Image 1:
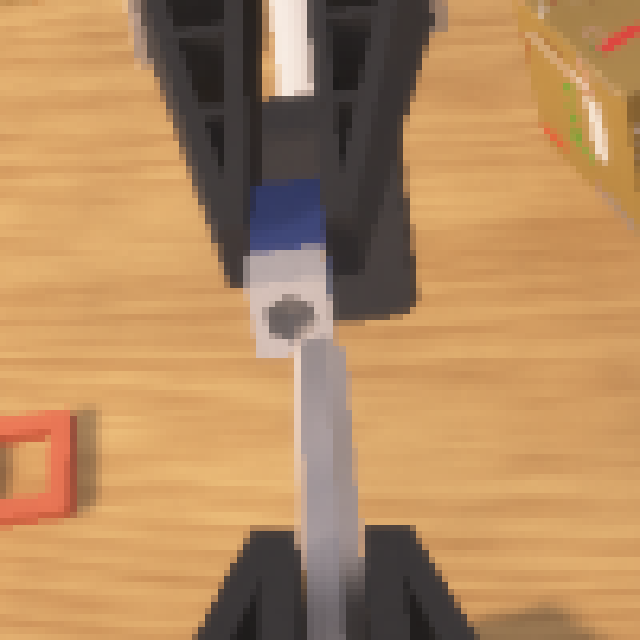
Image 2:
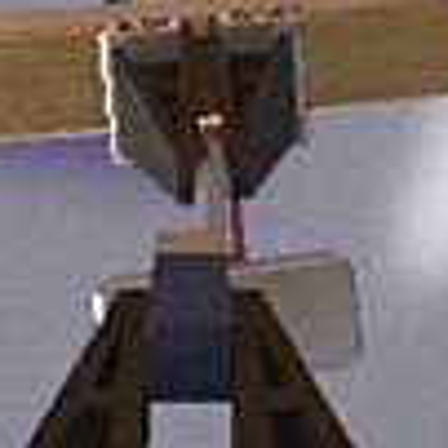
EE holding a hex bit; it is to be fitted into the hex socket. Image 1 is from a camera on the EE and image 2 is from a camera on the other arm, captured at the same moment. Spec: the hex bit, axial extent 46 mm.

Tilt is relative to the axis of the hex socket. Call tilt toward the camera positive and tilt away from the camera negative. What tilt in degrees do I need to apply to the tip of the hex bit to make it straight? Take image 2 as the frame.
-2°
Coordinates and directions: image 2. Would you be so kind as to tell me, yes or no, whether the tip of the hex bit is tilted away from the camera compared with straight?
No
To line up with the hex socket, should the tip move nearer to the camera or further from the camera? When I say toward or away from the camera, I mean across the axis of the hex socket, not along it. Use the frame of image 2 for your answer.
Nearer
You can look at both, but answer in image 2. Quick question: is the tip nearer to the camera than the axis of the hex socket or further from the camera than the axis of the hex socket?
Further
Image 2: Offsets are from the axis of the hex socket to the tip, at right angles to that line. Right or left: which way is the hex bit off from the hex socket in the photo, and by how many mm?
Right, 3 mm
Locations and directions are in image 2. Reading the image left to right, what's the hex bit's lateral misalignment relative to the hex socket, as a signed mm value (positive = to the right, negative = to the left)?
+3 mm
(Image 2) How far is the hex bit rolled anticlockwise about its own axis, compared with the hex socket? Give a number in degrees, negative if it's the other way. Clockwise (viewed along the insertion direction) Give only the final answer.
-19
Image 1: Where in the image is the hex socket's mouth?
(291, 319)
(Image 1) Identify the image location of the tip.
(319, 356)
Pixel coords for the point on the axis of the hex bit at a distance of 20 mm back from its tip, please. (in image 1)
(325, 480)
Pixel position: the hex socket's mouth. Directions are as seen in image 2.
(190, 265)
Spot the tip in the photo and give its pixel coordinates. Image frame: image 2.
(213, 246)
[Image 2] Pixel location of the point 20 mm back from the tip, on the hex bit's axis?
(212, 198)
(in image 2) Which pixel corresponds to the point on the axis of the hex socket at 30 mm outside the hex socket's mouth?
(190, 184)
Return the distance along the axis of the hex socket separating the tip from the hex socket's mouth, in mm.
11
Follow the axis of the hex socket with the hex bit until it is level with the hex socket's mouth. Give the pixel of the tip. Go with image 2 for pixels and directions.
(215, 281)
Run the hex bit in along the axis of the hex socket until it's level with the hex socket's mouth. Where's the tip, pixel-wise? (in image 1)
(318, 297)
